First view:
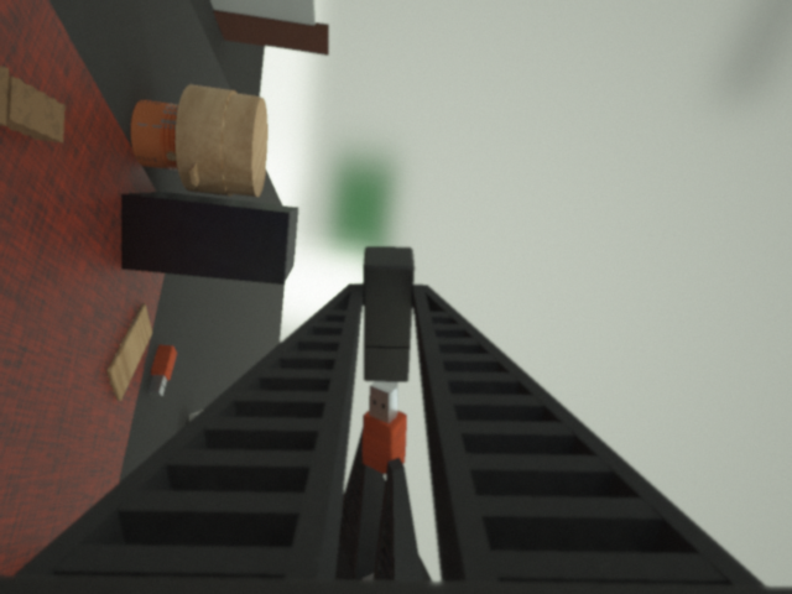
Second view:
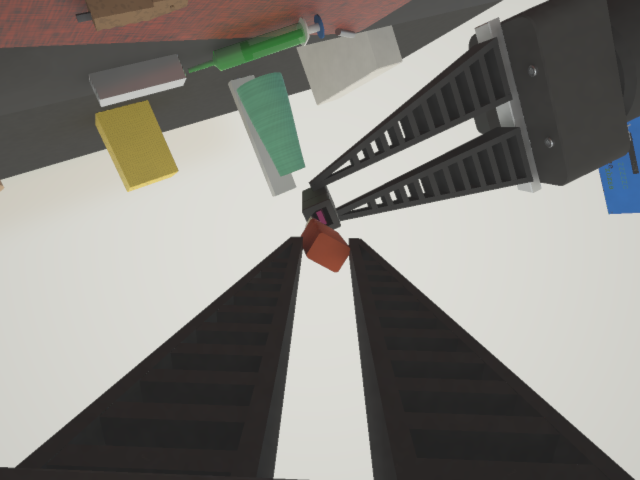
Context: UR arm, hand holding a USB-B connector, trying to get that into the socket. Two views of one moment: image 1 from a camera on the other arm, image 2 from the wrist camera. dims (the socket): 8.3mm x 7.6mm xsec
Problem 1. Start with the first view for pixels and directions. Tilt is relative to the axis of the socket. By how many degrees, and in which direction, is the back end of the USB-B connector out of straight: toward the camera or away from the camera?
7.5°, toward the camera

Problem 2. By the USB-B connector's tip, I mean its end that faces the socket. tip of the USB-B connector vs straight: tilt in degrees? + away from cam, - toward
+7.5°

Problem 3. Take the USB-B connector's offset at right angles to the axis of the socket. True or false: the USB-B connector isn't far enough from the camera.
False

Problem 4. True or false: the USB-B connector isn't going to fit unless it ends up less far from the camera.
True
